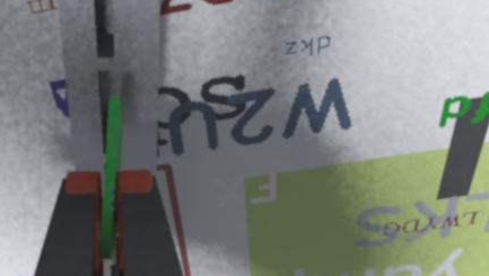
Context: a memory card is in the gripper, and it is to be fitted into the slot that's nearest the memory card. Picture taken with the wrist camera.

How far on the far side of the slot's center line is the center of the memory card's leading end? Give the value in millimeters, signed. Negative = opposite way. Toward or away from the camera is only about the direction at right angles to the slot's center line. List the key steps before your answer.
Leading end at (116, 115), slot at (108, 114)
Gap along the axis ≈ 8.2 mm
Pushed straight in, it lands at (116, 95)
Its miss has a component of 19.2 px toward the camera
Scale that way ≈ 3.31 px/mm
Offset = 19.2 / 3.31 = 5.8 mm
Final answer: -5.8
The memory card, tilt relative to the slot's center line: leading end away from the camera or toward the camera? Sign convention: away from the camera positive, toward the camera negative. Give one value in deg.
-35
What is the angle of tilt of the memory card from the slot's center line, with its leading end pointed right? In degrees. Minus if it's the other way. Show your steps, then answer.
Leading end at (116, 115)
30 mm back along its center line: (108, 251)
If it were straight, that would be at (119, 214)
The difference has a component of 10.9 px left
At about 5.23 px/mm, that's 10.9 / 5.23 = 2.1 mm
Its back end leans asin(2.1 / 30) = 4° that way, so its leading end points right
Final answer: 4
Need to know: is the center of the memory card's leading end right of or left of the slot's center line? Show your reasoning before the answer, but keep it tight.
Leading end at (116, 115), slot at (108, 114)
Gap along the axis ≈ 8.2 mm
Pushed straight in, it lands at (116, 95)
Its miss has a component of 7.6 px right
Scale that way ≈ 4.02 px/mm
Offset = 7.6 / 4.02 = 1.9 mm
Final answer: right
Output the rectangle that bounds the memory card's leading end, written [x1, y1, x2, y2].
[109, 95, 122, 131]
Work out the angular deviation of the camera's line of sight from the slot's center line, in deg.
36
